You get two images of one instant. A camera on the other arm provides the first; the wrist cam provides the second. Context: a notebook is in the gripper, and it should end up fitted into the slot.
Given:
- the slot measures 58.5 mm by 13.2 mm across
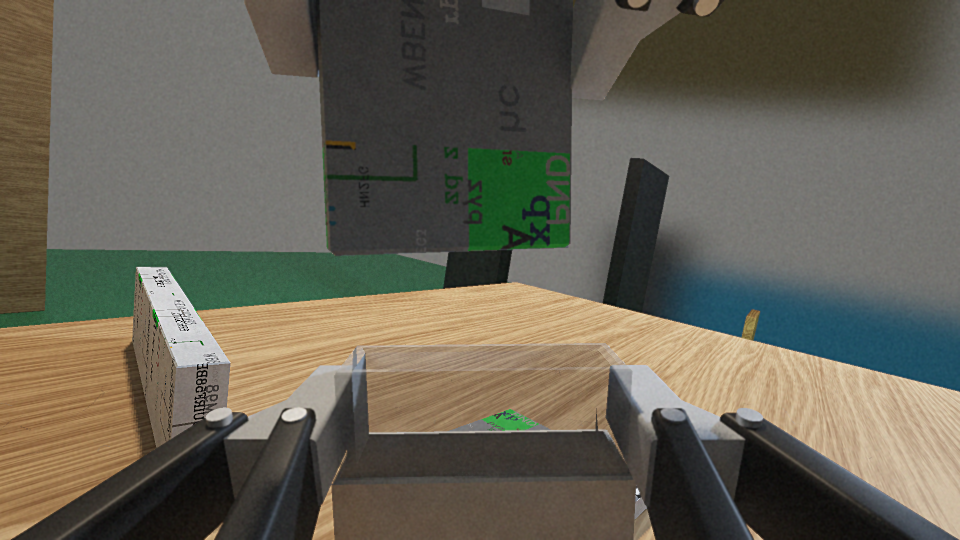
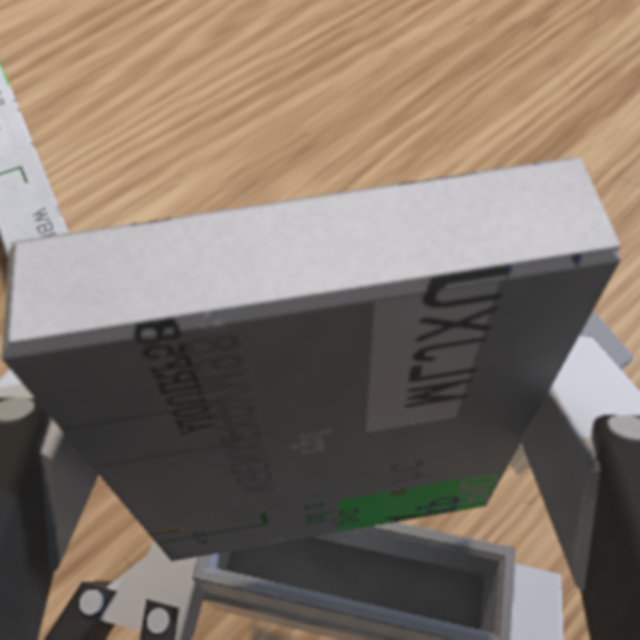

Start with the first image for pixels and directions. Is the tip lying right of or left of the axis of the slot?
left

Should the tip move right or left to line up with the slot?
right

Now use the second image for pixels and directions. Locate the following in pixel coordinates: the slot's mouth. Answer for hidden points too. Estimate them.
(353, 563)

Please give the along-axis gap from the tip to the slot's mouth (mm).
24.6

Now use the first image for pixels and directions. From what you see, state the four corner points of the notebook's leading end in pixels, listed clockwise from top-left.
(329, 253), (545, 245), (566, 247), (332, 255)

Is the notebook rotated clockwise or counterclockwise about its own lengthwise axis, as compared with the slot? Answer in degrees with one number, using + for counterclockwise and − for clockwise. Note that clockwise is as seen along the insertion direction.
+21

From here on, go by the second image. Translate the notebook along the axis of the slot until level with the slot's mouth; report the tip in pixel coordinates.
(327, 524)

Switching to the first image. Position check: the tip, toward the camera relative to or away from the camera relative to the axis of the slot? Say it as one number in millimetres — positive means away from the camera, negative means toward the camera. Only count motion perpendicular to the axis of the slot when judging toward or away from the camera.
+6.2

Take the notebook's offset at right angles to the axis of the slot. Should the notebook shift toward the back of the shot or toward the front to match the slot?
Toward the front

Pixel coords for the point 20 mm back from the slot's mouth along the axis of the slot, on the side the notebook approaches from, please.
(482, 272)

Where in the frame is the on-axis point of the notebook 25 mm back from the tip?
(452, 144)

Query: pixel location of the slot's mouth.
(482, 356)

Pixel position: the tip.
(454, 250)

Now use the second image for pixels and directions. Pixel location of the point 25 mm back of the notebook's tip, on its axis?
(322, 459)

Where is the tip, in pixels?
(324, 499)

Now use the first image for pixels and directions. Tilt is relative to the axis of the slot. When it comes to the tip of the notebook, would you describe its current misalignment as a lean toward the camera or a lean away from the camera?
Toward

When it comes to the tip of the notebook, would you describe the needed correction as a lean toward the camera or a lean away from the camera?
Away

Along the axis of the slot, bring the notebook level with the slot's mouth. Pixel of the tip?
(455, 348)

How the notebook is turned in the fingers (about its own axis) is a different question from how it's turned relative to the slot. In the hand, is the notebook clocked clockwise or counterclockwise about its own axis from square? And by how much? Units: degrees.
11 degrees counterclockwise

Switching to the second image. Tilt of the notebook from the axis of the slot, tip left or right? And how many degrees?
0 degrees

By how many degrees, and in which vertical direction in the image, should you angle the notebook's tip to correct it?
3° up

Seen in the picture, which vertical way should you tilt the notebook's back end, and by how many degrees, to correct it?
Down, 3°
